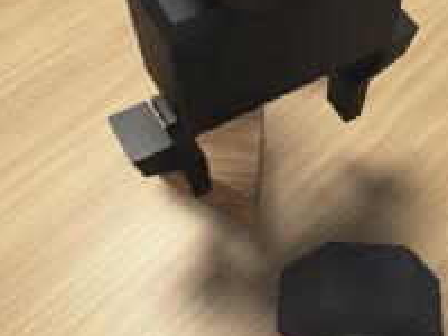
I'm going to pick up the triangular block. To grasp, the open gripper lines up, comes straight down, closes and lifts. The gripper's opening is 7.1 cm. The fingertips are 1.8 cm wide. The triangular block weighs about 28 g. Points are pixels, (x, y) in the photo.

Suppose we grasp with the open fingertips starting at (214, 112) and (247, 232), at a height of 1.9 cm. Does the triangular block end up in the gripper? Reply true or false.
true
